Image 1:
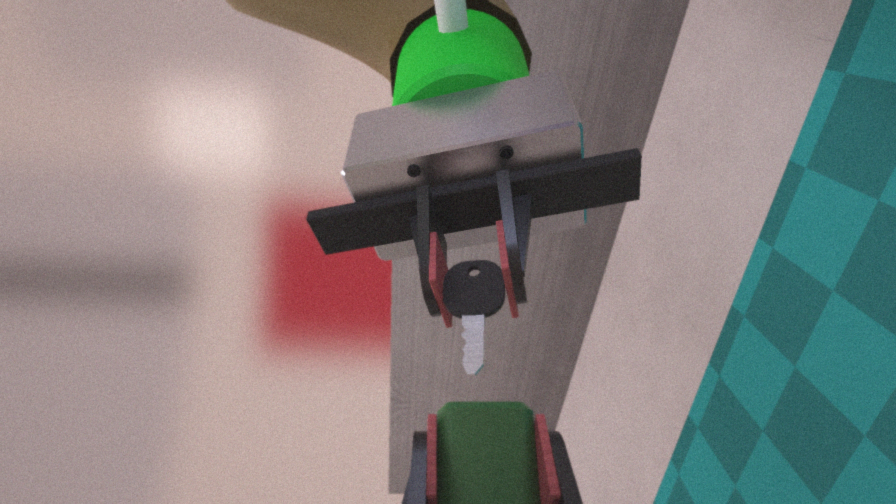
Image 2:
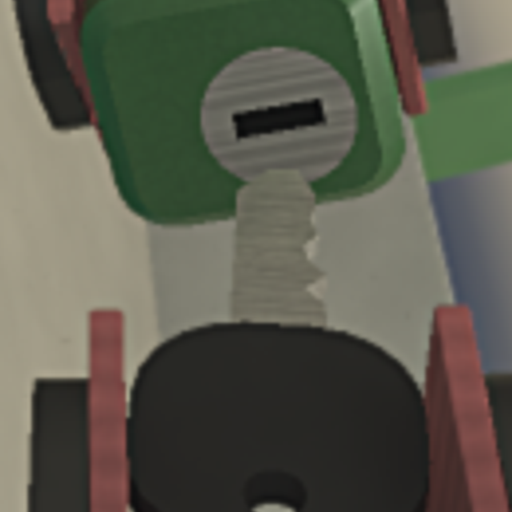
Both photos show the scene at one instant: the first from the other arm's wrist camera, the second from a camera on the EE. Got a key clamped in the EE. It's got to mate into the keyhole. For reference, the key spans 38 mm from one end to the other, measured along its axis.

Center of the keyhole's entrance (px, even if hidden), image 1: (472, 409)
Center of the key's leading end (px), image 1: (471, 374)
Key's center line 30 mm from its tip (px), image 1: (474, 283)
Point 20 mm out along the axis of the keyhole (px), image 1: (470, 340)
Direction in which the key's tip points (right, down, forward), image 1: [-0.06, 0.84, -0.53]
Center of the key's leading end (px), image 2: (283, 179)
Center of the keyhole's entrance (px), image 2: (278, 118)
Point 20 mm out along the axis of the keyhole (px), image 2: (285, 253)
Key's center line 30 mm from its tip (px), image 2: (275, 463)
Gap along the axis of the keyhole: 9.7 mm
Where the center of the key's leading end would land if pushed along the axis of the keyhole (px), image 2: (280, 117)
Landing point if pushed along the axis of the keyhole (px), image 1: (472, 409)

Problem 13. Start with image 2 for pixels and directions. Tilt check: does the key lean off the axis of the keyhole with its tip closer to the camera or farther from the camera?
Closer

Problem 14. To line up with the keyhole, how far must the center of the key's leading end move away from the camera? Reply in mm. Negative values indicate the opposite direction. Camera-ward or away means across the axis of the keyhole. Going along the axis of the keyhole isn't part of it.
0.0

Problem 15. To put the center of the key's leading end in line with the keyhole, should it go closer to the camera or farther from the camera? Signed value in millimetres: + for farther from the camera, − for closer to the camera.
0.0

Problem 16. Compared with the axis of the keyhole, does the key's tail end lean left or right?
Left

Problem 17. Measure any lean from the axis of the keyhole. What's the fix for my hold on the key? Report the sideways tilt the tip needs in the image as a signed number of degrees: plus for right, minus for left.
-3°

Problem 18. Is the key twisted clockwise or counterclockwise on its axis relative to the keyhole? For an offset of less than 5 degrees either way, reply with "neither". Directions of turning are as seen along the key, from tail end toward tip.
Clockwise

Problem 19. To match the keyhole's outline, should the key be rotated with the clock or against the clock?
against

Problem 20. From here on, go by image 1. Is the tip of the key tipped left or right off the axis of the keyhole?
Left

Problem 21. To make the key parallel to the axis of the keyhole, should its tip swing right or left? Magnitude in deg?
Right, 3 degrees

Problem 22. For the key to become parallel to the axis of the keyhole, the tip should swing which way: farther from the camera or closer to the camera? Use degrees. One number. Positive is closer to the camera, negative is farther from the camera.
-5
